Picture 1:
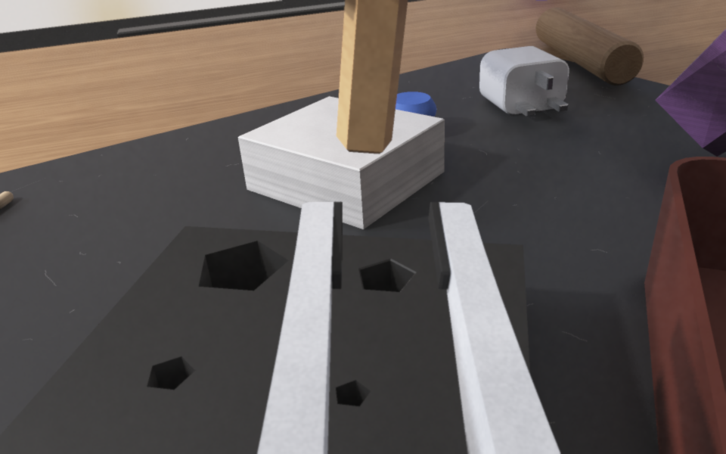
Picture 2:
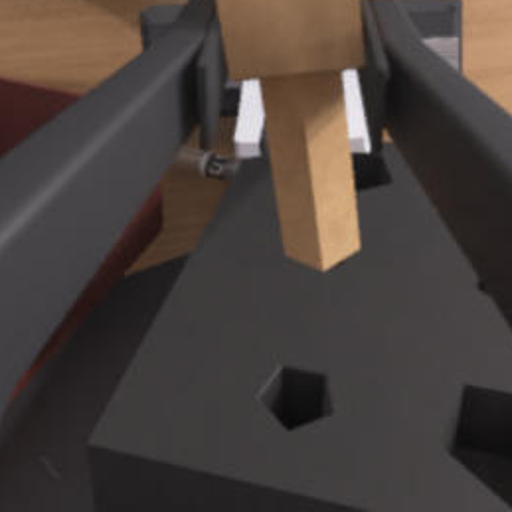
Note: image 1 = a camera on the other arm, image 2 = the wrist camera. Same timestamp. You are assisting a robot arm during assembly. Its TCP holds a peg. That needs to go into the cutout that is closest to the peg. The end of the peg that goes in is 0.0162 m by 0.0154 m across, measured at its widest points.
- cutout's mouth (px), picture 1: [385, 275]
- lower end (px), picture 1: [363, 145]
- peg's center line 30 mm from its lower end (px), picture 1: [373, 38]
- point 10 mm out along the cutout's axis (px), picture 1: [384, 249]
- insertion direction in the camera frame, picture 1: [0.06, 0.86, 0.50]
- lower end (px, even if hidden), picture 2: [322, 247]
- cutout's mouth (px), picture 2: [297, 395]
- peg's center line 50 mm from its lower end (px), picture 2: [296, 38]
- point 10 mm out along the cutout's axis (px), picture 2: [298, 364]
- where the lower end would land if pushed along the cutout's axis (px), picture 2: [315, 397]
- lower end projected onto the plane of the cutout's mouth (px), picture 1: [371, 275]

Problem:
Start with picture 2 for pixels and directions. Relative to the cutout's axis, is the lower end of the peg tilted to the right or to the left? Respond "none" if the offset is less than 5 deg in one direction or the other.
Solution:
right

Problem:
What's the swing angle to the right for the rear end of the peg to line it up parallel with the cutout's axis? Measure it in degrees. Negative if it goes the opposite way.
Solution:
+8.0

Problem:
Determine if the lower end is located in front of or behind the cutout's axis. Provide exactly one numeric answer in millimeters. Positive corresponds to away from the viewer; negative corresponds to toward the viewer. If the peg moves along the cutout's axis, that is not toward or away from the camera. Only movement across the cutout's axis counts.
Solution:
-0.4

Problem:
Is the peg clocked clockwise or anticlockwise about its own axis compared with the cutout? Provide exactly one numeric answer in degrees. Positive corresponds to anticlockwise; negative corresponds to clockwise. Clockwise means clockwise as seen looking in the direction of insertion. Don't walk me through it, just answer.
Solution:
+12.2

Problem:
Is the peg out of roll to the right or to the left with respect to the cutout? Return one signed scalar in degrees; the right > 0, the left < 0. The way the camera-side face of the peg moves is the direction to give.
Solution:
+12.2

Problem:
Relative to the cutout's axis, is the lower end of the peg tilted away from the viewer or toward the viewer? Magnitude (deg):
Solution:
away, 1.1 deg

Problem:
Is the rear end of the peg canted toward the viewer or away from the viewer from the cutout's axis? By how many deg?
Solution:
toward, 1.1 deg

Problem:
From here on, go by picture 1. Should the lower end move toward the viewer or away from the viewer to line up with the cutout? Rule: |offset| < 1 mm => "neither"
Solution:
neither

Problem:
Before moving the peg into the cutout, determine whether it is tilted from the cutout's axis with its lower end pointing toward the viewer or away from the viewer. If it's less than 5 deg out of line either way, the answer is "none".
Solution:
none
